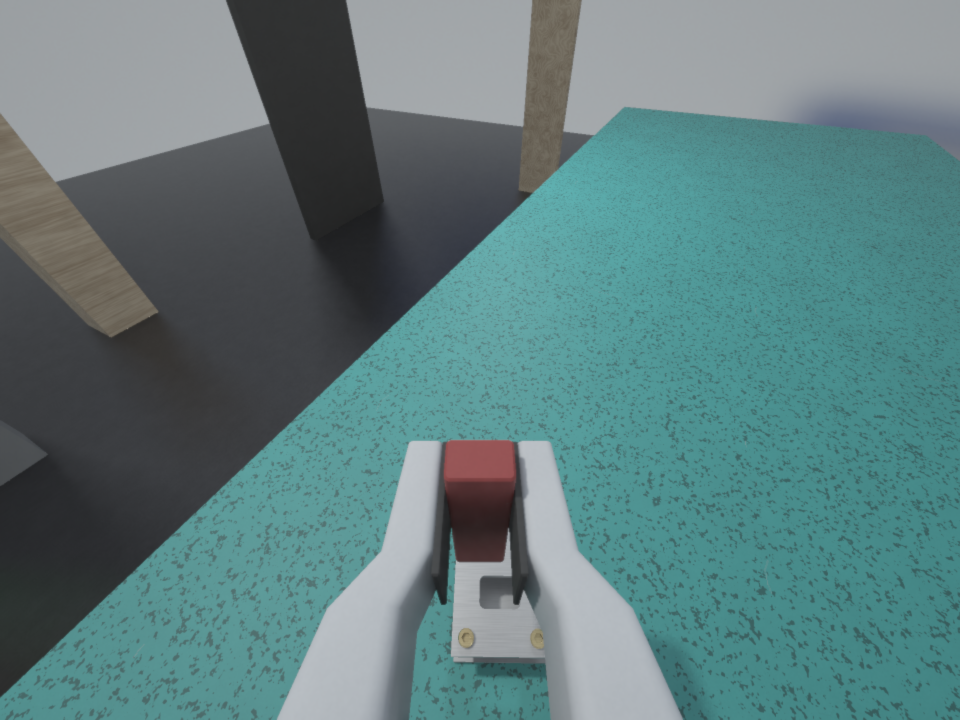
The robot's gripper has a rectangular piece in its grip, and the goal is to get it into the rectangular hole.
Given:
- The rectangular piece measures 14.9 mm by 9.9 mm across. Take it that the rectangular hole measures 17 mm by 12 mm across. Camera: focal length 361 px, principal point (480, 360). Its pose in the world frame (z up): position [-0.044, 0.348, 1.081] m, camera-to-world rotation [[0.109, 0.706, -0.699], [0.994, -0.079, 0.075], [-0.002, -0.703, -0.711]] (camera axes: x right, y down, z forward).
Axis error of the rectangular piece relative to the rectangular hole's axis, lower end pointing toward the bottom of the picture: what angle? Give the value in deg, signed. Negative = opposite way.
1
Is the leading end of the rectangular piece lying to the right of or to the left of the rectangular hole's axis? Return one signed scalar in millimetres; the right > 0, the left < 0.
-8
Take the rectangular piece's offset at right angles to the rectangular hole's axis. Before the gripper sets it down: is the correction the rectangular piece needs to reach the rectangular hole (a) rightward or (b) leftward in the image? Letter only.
a
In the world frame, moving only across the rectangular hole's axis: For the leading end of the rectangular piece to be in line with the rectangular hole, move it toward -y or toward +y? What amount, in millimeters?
+y, 8 mm
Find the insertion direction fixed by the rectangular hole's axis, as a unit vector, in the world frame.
[0.00, 0.00, -1.00]
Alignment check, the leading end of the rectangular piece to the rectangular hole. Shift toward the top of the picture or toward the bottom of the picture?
Down
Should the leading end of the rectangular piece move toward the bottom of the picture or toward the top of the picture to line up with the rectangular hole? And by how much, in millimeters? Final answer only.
Down, 1 mm
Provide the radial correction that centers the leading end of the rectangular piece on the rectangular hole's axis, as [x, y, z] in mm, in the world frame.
[1.8, 7.9, 0.0]
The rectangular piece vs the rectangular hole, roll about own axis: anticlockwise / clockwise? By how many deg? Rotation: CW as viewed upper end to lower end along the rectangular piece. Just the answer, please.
Anticlockwise, 1 deg
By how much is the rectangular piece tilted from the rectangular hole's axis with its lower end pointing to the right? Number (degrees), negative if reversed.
0
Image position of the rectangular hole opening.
(499, 591)
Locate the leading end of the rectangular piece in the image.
(480, 545)
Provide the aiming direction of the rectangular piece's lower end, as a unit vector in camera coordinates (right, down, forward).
[0.00, 0.72, 0.70]
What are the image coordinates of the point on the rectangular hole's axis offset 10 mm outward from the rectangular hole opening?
(500, 585)
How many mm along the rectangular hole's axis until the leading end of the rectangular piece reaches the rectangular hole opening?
Hard to tell when looking along the axis: roughly 44 to 63 mm. A look from the side would settle it.
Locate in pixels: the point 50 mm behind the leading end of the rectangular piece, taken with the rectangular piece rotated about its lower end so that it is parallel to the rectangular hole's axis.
(479, 465)
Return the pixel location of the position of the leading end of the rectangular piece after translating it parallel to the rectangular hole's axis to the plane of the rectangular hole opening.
(480, 589)
